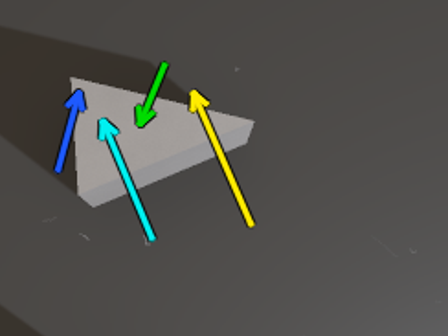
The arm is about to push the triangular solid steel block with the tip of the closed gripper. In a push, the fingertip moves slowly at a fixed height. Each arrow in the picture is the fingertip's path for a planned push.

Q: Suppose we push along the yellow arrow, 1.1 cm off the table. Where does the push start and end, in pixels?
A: From (251, 224) to (193, 93)

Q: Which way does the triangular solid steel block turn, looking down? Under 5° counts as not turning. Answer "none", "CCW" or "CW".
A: CCW
